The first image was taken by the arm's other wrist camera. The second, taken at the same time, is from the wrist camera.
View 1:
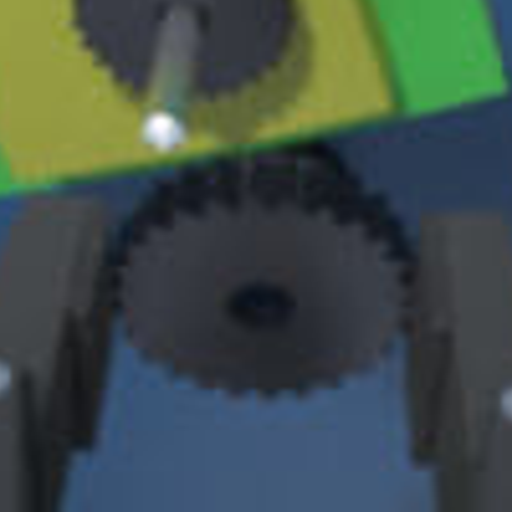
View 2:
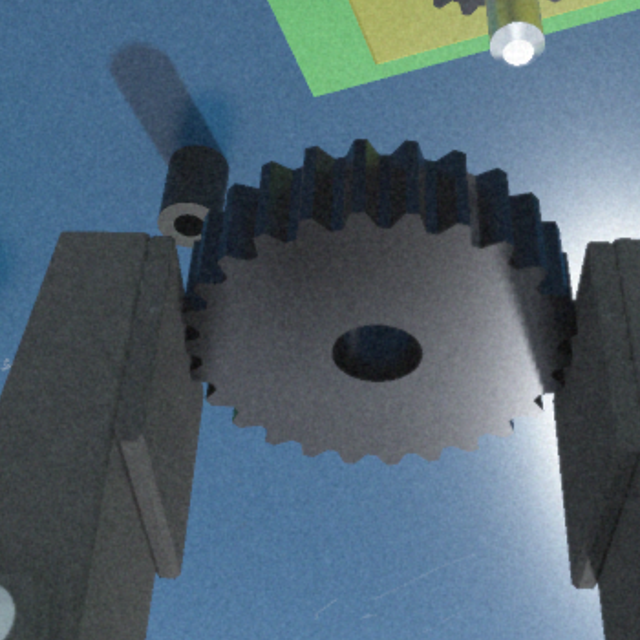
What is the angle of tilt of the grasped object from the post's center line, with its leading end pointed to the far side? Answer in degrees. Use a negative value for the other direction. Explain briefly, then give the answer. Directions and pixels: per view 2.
Leading end at (377, 281)
10 mm back along its center line: (376, 372)
If it were straight, that would be at (376, 372)
The difference has a component of 0.0 px to the near side
At about 7.66 px/mm, that's 0.0 / 7.66 = 0.0 mm
Its back end leans asin(0.0 / 10) = 0° that way
Answer: 0
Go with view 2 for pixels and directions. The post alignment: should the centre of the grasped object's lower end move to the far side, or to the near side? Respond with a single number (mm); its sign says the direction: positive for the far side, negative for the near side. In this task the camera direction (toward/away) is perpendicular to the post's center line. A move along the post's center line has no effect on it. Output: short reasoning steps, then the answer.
View 2: leading end at (377, 281), post at (518, 52)
View 1: leading end at (264, 258), post at (162, 139)
Let g be the gap along the axis, d the offset away from view 2's camera, and s the offset to the right in view 2
s ≈ -14.1 mm
In view 2 it looks 17.7 mm out along the axis: 0.6 g + 0.8 d + 0.08 s = 17.7
In view 1 it looks 12.2 mm out along the axis: 0.63 g - 0.76 d + 0.16 s = 12.2
Solving: g = 27.0 mm, d = 3.3 mm
Answer: -3.3
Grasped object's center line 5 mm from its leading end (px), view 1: (262, 288)
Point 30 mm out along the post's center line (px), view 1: (136, 296)
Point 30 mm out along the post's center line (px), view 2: (545, 273)
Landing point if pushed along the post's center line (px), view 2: (380, 87)
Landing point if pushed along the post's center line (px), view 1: (271, 119)
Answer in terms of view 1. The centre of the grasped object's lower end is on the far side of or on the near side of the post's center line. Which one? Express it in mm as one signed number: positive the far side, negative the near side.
-5.3
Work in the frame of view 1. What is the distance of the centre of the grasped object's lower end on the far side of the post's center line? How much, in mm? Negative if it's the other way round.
-5.3
